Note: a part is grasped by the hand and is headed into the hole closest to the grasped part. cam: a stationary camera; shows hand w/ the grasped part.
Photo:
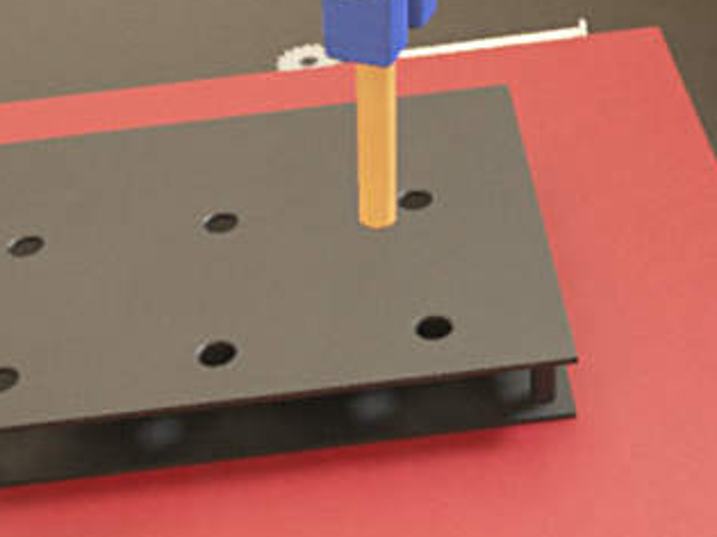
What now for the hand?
Swing the part's top 6° left and 4° toward the camera, pivoting on its tip. Move the part 7.4 mm right and 11.1 mm away from the camera. Then slide it straight in.
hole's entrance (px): (433,326)
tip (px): (377,222)
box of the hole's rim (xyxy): [414, 314, 452, 339]
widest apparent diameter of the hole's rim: 37 px
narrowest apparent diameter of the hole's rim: 25 px
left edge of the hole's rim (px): (414,328)
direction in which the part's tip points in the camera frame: [-0.03, 0.71, 0.70]
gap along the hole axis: 32.4 mm
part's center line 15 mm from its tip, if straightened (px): (366,139)
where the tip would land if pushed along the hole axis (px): (398,371)
